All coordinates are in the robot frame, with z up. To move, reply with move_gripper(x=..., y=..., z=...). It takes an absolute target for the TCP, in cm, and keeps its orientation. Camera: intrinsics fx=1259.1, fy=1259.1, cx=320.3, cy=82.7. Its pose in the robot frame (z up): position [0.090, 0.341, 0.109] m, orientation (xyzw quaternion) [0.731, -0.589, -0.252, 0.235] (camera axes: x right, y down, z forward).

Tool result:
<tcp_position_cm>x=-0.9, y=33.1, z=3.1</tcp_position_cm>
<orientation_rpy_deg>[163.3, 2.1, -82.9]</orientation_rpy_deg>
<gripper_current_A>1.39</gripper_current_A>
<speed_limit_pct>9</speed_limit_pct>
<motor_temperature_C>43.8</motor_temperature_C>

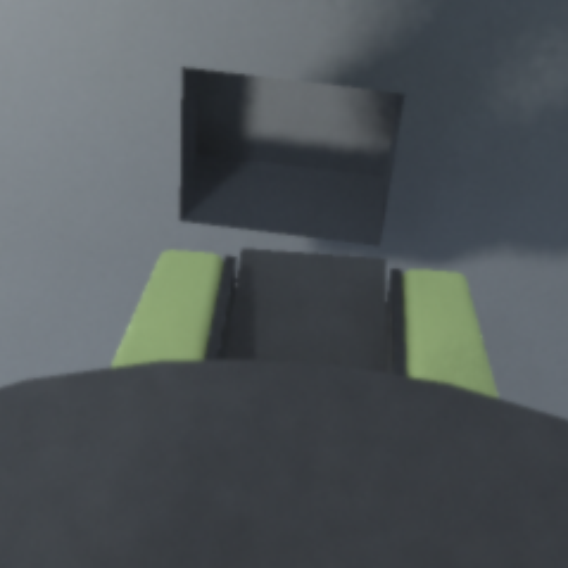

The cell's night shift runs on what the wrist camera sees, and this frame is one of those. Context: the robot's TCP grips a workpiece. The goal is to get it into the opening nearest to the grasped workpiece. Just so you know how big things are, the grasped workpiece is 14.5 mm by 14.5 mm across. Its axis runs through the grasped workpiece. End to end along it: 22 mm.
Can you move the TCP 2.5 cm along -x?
move_gripper(x=-3.4, y=33.1, z=3.1)
